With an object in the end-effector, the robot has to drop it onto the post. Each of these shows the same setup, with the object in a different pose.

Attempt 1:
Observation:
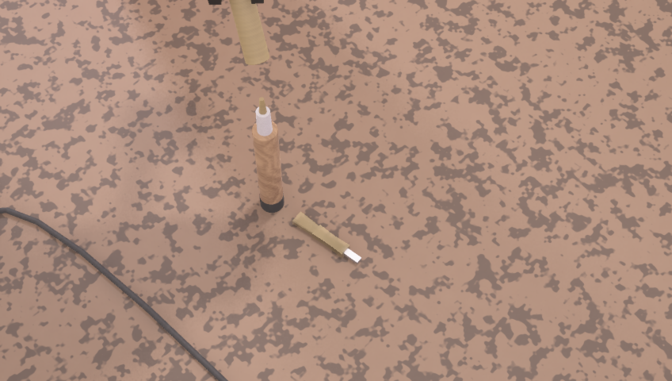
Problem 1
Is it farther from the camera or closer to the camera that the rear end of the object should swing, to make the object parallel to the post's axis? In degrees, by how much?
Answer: Closer, 31°
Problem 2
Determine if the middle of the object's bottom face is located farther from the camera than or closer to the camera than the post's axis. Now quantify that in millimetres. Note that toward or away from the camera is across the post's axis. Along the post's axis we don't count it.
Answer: Farther, 0.2 mm
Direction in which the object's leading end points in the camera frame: [0.20, 0.86, 0.46]

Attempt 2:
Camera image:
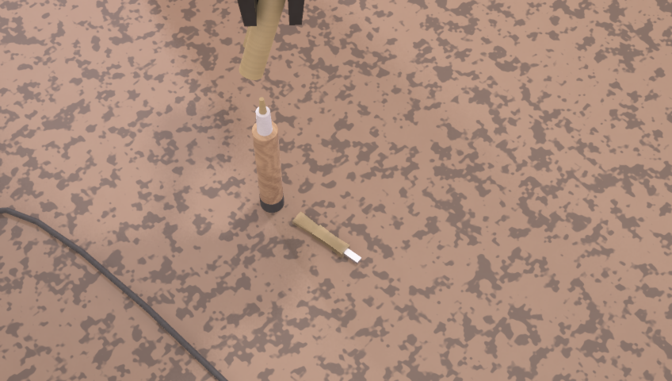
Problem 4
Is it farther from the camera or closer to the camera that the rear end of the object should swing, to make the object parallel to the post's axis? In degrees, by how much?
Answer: Closer, 15°
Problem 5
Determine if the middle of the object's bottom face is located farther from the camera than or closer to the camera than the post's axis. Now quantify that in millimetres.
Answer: Closer, 1.7 mm
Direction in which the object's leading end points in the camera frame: [-0.29, 0.73, 0.62]

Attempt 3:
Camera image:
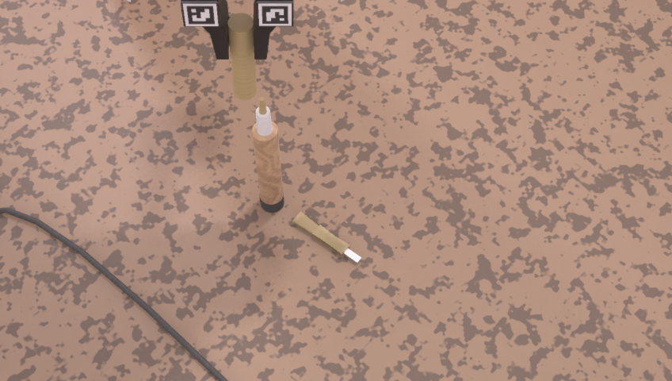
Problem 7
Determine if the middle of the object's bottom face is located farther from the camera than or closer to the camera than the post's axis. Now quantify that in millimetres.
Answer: Farther, 5.5 mm
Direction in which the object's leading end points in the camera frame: [-0.03, 0.53, 0.84]

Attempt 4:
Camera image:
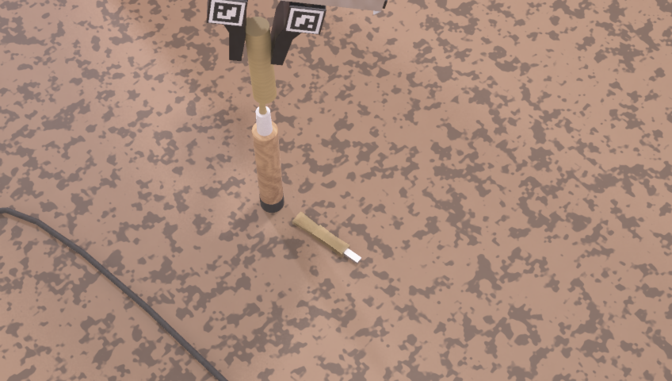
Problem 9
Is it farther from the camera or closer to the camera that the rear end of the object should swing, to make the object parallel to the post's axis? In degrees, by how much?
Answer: 0°
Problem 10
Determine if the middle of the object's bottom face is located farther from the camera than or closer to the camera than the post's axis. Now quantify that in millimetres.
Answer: Closer, 0.6 mm
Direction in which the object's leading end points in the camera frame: [0.02, 0.53, 0.85]
